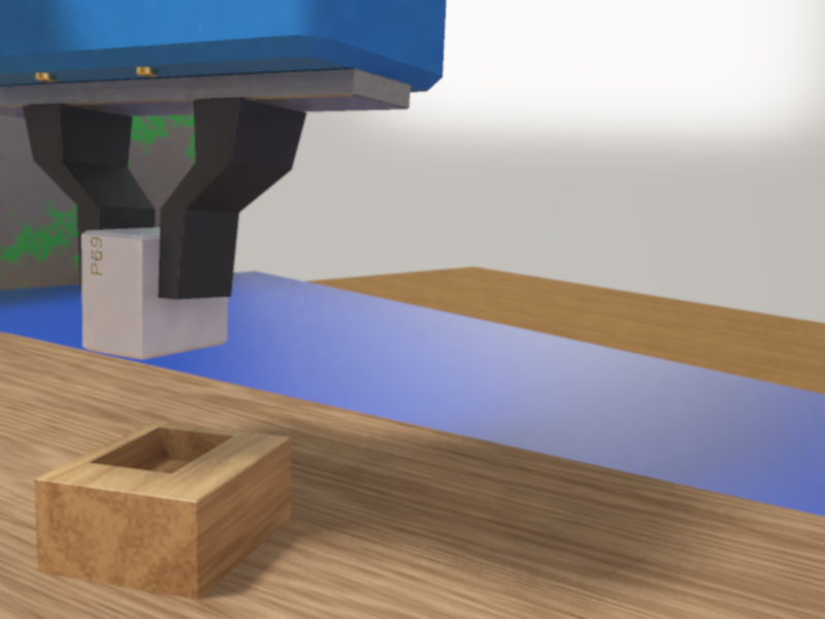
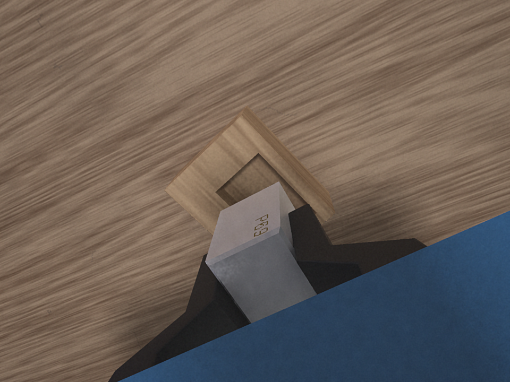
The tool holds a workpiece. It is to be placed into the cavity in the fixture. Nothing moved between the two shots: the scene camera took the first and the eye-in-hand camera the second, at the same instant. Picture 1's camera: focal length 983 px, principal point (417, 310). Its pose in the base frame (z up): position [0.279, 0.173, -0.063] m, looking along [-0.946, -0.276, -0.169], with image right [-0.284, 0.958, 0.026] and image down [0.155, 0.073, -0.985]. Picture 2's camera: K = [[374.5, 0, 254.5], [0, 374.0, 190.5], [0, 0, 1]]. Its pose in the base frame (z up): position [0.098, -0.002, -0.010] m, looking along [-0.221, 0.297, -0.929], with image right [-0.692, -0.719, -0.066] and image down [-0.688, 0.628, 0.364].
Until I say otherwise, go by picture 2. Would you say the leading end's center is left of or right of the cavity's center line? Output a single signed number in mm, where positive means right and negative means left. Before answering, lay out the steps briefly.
Leading end at (273, 233), cavity at (266, 202)
Gap along the axis ≈ 26.7 mm
Pushed straight in, it lands at (274, 201)
Its miss has a component of 8.3 px right
Scale that way ≈ 2.58 px/mm
Offset = 8.3 / 2.58 = 3.2 mm
Final answer: +3.2

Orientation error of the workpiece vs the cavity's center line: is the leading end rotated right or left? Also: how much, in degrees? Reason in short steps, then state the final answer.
Leading end at (273, 233)
30 mm back along its center line: (272, 293)
If it were straight, that would be at (270, 290)
The difference has a component of 2.3 px right
At about 4.04 px/mm, that's 2.3 / 4.04 = 0.6 mm
Its back end leans asin(0.6 / 30) = 1° that way, so its leading end points left
Final answer: Left, 1°

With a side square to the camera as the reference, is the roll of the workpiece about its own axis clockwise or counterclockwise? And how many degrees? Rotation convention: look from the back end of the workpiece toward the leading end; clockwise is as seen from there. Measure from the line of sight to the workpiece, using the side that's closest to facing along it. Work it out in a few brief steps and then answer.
Across its leading end, its midline runs from (247, 245) to (299, 221)
Square to the camera, that would run from (243, 233) to (302, 233)
So it's rolled about 29° counterclockwise
Final answer: Counterclockwise, 29°

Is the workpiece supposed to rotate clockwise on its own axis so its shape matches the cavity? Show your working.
Across its leading end, its midline runs from (247, 245) to (299, 221)
Matched to the cavity, that would run from (252, 250) to (295, 215)
So it's rolled about 14° clockwise
Final answer: No

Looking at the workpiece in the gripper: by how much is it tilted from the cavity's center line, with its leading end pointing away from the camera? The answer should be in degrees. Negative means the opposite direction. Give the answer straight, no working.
-1

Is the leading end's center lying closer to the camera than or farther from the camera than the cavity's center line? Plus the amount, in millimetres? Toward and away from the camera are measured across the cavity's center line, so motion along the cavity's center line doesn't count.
Closer, 0.8 mm

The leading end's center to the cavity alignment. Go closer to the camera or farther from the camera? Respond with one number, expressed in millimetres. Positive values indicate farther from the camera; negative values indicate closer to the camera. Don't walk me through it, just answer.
+0.8
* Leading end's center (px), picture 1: (157, 347)
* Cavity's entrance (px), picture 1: (164, 448)
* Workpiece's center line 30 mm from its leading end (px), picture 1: (157, 231)
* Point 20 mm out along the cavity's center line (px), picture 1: (163, 374)
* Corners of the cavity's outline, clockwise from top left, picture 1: (88, 462), (159, 427), (234, 436), (171, 473)
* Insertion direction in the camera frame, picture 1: [-0.03, 0.99, 0.17]
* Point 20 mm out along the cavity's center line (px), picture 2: (263, 225)
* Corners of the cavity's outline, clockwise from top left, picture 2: (215, 192), (258, 152), (316, 212), (273, 247)
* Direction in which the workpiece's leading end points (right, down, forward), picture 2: [0.05, -0.39, 0.92]
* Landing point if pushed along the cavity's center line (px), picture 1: (158, 445)
